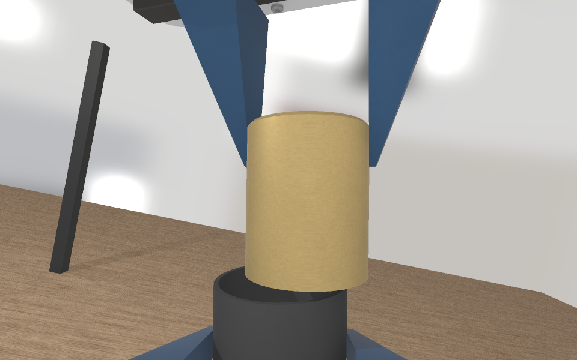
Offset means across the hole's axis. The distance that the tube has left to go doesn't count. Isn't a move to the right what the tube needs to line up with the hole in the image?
No
